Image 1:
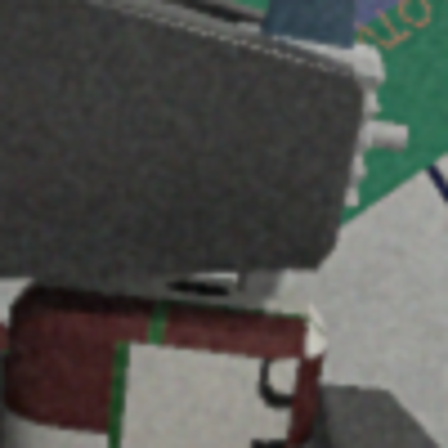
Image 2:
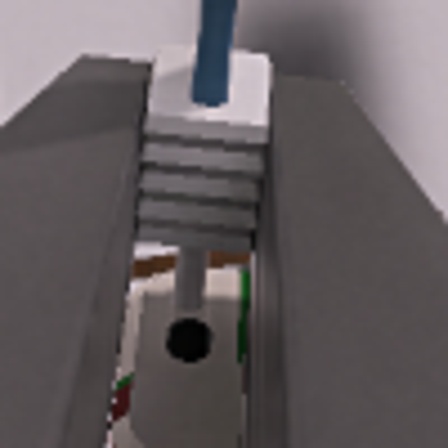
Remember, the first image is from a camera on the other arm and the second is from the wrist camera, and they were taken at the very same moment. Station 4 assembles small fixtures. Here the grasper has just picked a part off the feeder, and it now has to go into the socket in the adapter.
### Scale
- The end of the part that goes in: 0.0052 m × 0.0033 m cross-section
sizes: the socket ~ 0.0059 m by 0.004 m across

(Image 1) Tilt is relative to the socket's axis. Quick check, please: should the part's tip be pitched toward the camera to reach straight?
Yes
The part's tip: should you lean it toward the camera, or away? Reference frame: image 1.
toward
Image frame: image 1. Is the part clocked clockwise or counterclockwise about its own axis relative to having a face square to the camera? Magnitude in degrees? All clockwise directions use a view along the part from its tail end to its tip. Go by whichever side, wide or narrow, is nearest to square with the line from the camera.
Hard to tell from this view: somewhere between 20 degrees clockwise and 21 degrees counterclockwise. A closer look or another angle would help.
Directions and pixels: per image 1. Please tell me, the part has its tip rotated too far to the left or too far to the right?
Too far to the left.
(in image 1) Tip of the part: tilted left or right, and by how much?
Left by 3°
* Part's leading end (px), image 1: [260, 292]
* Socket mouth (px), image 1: [197, 288]
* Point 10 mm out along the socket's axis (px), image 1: [208, 191]
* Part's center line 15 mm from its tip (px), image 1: [286, 149]
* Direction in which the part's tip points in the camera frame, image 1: [-0.15, 0.90, 0.40]
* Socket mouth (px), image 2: [189, 340]
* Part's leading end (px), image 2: [188, 297]
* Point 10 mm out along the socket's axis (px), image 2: [192, 265]
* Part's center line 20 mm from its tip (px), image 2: [205, 136]
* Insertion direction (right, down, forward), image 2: [-0.05, 0.82, 0.56]
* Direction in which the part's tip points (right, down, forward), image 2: [-0.10, 0.85, 0.52]
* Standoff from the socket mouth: 0.3 mm
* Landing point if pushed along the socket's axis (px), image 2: [188, 298]
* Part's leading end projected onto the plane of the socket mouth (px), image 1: [259, 294]
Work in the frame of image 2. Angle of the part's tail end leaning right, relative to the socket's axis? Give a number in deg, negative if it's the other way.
3
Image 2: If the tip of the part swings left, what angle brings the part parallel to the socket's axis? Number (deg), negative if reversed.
-3
